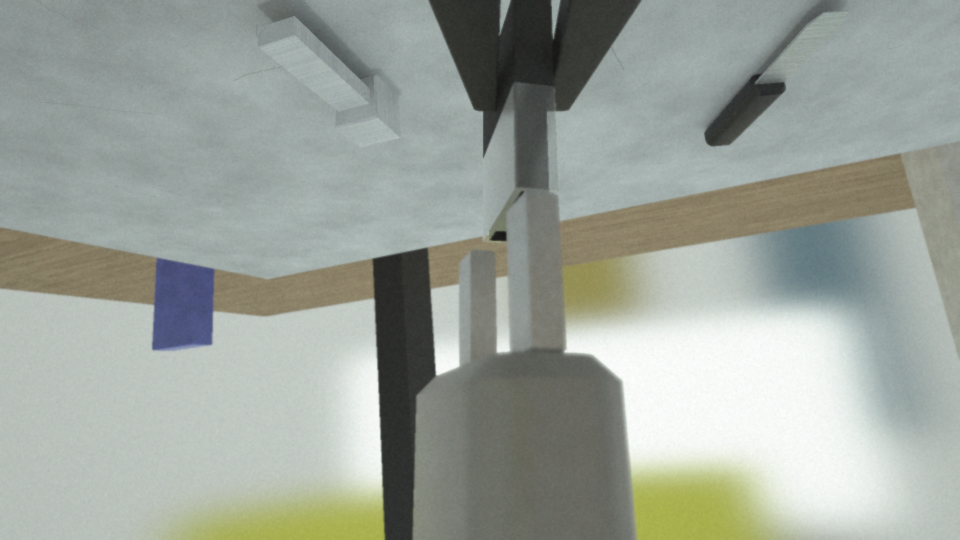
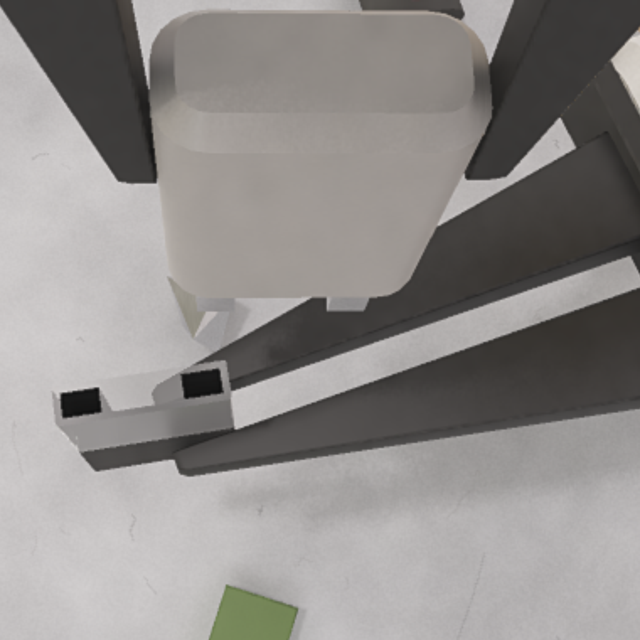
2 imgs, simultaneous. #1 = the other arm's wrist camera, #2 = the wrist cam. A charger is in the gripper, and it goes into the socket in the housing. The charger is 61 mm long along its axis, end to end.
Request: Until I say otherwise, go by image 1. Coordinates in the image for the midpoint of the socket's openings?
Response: (515, 219)
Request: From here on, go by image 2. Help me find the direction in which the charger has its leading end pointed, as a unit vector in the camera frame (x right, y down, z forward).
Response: [-0.04, 0.24, 0.97]
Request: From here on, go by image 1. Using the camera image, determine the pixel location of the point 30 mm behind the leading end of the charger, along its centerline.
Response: (505, 462)
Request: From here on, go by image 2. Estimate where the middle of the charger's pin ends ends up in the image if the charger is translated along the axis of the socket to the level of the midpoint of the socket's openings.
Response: (278, 326)
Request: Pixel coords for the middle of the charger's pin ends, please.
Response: (280, 301)
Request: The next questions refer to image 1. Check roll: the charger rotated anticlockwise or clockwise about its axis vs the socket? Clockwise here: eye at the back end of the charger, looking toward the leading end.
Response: clockwise
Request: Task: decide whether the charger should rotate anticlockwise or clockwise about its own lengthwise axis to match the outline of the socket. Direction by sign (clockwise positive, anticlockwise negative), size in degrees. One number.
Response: -8
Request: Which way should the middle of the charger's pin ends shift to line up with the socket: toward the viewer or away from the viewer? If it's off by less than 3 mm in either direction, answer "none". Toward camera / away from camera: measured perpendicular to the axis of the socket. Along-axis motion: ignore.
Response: away
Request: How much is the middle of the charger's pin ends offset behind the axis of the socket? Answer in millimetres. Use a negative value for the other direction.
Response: -28
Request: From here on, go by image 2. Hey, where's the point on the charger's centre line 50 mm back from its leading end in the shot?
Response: (312, 125)
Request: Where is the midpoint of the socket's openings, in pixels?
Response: (141, 393)
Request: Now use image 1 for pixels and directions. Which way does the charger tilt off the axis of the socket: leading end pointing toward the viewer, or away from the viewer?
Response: away
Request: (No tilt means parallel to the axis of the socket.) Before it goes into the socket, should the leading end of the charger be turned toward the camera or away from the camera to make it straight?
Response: toward
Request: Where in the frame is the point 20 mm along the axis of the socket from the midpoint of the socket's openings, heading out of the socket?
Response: (516, 322)
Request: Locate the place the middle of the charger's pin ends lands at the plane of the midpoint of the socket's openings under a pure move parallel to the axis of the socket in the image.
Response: (499, 156)
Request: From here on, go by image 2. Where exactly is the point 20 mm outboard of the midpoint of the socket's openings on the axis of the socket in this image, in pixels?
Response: (125, 355)
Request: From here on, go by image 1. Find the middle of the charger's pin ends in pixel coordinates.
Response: (500, 231)
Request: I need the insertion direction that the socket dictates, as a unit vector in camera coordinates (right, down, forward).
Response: [0.00, -0.97, 0.25]
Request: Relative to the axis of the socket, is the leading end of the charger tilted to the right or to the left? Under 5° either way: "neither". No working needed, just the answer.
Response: neither
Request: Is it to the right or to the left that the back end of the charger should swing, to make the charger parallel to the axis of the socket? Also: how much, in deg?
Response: left, 1°
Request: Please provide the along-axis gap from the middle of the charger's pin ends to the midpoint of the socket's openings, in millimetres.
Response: 11 mm
